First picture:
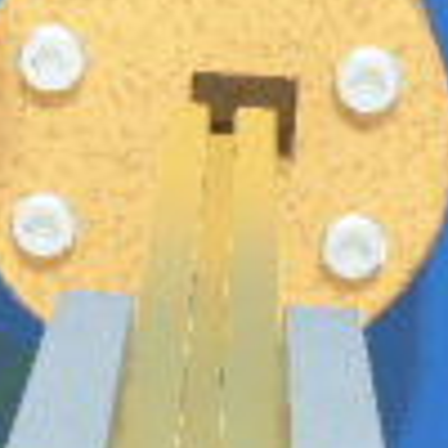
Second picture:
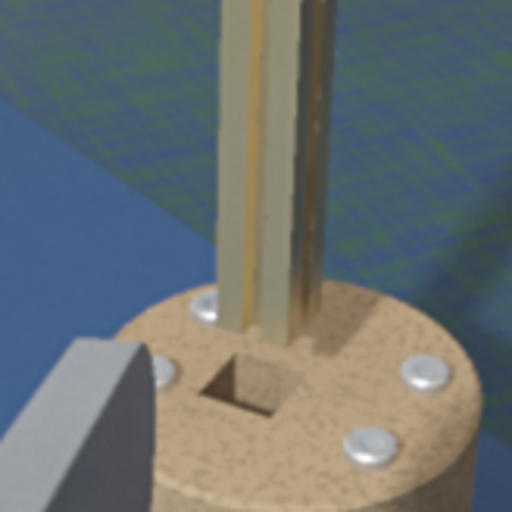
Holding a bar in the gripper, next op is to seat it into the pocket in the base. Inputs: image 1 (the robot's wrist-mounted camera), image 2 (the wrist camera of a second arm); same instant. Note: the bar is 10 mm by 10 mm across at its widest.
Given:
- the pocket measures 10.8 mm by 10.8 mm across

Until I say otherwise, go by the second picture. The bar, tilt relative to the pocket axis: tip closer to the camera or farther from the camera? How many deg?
0°
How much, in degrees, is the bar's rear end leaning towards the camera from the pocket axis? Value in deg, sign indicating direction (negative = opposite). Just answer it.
0
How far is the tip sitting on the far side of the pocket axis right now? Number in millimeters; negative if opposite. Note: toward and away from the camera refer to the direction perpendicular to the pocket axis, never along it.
-1.1
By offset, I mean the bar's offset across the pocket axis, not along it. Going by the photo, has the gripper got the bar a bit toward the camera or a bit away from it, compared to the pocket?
A bit toward the camera, 1.1 mm.
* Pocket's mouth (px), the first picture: (241, 125)
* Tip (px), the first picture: (219, 156)
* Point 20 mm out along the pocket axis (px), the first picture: (239, 187)
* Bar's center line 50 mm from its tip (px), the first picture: (205, 357)
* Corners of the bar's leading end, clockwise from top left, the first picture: (170, 102), (275, 109), (267, 208), (164, 201)
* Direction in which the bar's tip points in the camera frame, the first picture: [0.06, -0.27, 0.96]
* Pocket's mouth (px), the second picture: (253, 384)
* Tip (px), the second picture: (268, 318)
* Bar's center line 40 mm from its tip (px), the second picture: (278, 37)
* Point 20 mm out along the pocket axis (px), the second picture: (257, 256)
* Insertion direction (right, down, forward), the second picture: [-0.05, 0.86, 0.51]
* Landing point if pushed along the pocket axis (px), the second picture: (266, 389)
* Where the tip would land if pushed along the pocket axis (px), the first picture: (221, 122)
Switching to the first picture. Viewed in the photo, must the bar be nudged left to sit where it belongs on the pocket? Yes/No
No
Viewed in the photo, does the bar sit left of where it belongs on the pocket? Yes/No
Yes
